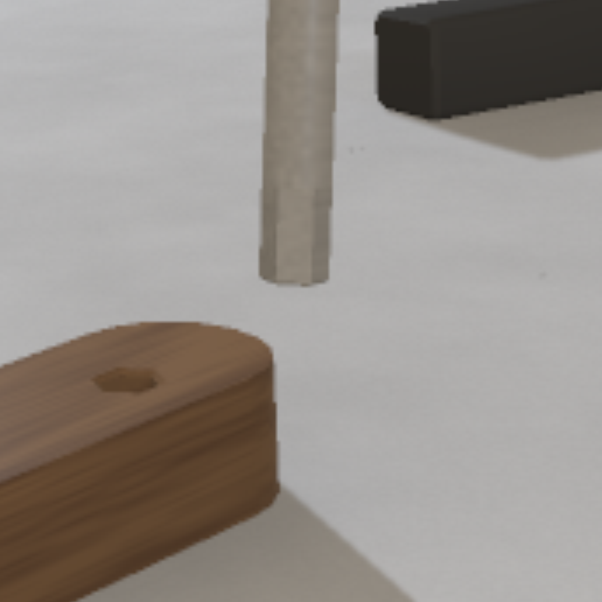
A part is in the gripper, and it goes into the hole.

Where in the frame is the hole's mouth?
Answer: [128, 380]

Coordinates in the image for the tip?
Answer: [293, 281]

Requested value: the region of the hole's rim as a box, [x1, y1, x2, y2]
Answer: [98, 370, 159, 390]

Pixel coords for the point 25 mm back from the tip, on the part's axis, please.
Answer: [301, 36]

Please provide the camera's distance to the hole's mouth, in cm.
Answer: 22.0 cm

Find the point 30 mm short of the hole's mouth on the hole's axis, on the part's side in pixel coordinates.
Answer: [112, 126]

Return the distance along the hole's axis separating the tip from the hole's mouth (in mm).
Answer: 16 mm

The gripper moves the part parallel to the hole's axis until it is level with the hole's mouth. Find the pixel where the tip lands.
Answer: [299, 429]

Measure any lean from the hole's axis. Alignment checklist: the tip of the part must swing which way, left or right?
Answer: right

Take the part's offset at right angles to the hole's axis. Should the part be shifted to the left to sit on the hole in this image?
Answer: Yes

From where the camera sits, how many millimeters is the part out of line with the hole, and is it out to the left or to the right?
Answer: 18 mm, to the right

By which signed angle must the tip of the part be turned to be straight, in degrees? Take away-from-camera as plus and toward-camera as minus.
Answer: +7°

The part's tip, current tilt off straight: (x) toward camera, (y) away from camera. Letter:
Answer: x

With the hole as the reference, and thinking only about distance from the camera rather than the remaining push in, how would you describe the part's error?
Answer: Closer to the camera than the target

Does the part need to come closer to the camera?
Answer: No.
